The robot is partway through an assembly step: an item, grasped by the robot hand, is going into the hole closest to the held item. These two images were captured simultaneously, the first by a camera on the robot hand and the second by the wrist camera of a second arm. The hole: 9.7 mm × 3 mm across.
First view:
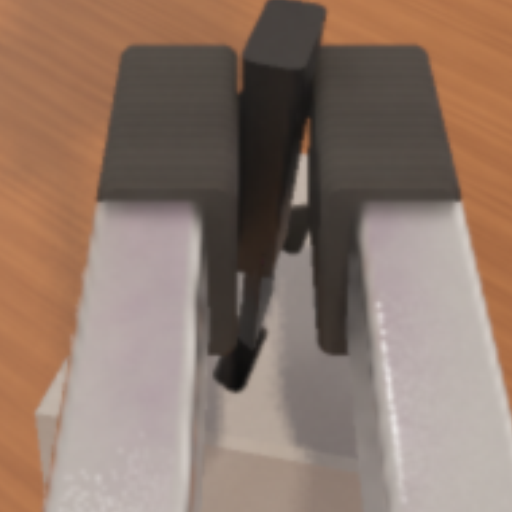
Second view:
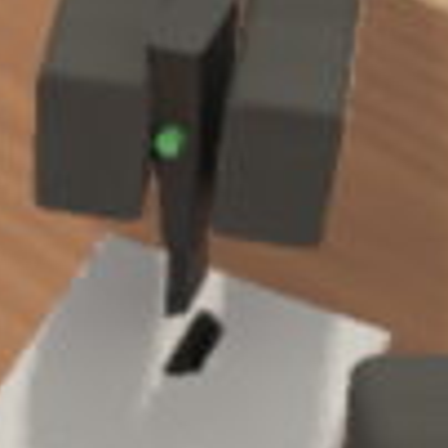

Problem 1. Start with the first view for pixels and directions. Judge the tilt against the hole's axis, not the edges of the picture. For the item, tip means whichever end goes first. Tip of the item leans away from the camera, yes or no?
Yes
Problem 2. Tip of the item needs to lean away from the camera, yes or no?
No
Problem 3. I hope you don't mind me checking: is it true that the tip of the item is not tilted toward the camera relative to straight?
Yes
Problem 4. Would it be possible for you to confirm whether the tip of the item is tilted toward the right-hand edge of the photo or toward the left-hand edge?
It is tilted toward the left-hand edge.
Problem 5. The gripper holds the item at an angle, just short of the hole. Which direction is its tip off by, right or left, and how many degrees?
Left, 5 degrees
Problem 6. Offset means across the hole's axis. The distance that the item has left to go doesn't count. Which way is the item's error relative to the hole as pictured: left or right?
Right
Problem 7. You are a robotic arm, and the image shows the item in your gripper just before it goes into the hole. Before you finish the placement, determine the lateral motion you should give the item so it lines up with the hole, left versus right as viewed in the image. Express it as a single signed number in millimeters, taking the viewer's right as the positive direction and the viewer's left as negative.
-1.5 mm
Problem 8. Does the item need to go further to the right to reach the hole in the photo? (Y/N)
N
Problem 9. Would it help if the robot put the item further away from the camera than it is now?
Yes
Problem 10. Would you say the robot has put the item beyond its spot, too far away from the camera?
No
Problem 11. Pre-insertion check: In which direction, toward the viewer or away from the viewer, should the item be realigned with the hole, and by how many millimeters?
Away from the viewer, 1.1 mm
